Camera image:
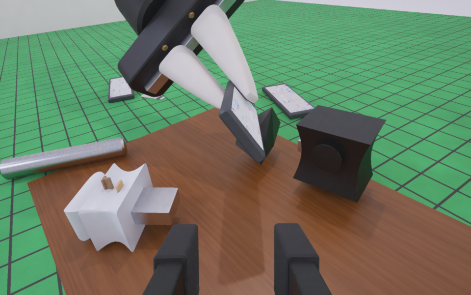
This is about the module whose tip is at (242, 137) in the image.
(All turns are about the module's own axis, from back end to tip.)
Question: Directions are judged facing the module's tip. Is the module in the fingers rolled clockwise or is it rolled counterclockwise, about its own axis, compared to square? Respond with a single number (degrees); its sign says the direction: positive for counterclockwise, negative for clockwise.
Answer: -8.8
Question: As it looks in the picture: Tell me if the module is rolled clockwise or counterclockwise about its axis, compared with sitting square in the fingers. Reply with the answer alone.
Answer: Clockwise
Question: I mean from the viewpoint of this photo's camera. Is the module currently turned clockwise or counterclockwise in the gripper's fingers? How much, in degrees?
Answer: Clockwise, 8.8 degrees
